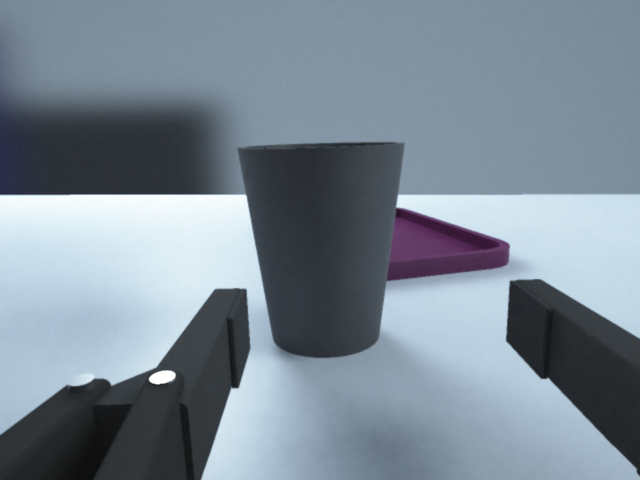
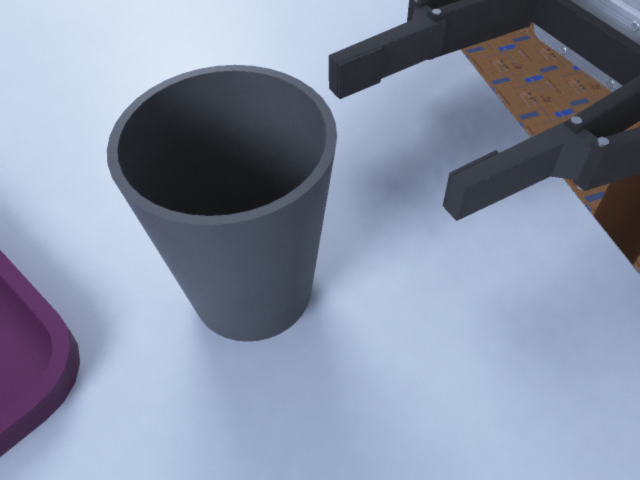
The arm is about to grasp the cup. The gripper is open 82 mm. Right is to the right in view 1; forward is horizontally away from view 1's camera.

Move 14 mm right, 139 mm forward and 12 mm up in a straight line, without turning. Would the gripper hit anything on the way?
Yes
